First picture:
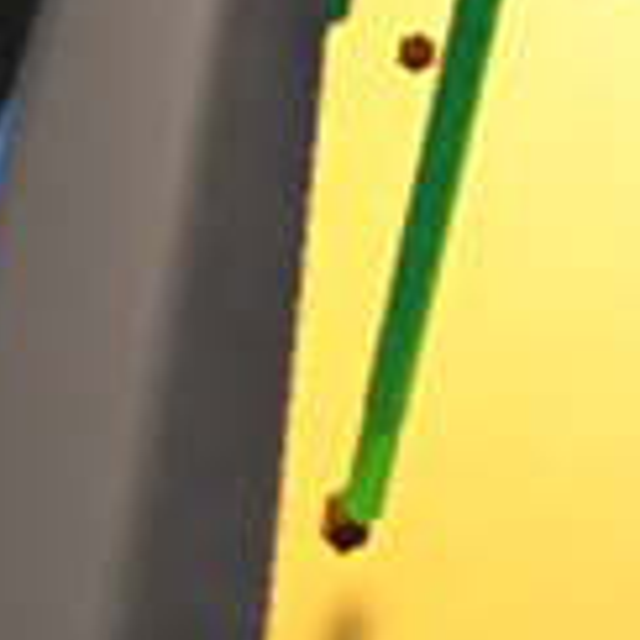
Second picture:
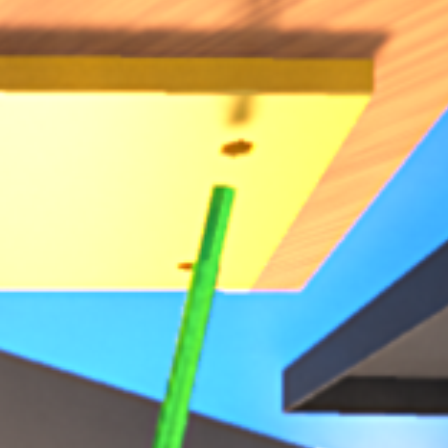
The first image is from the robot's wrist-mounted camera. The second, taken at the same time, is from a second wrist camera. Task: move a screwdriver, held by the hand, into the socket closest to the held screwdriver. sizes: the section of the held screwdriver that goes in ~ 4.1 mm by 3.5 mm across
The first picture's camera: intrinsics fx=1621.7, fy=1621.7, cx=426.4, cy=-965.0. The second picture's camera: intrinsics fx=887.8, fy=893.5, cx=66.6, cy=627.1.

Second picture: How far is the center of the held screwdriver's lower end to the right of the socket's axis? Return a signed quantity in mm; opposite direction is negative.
-1.7
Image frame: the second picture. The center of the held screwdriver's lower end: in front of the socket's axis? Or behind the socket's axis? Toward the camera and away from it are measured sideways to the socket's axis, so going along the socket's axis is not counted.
In front
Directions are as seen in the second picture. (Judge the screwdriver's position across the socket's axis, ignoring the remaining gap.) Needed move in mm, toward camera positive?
-1.6 mm
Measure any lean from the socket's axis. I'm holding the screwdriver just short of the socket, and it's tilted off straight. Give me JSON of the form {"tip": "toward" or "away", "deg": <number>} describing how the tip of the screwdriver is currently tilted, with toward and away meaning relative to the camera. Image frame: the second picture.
{"tip": "toward", "deg": 8.5}
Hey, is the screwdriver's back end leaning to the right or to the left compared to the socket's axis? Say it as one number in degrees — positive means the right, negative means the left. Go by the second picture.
-13.1
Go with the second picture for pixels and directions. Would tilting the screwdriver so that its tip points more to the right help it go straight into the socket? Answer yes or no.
no
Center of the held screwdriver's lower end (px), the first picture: (363, 502)
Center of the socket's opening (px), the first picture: (346, 521)
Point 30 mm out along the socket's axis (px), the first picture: (327, 299)
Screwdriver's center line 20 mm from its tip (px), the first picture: (405, 316)
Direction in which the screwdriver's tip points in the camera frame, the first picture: [-0.19, 0.96, 0.20]
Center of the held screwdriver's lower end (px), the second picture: (224, 186)
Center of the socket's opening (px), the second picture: (237, 149)
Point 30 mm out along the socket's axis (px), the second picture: (235, 369)
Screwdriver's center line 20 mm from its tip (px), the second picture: (191, 337)
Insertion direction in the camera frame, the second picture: [0.00, -1.00, -0.04]
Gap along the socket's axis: 5.7 mm
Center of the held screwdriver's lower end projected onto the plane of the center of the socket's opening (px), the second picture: (224, 144)
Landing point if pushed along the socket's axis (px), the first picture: (366, 541)
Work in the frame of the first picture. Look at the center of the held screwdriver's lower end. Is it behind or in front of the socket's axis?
In front
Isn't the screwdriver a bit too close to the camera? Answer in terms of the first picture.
Yes
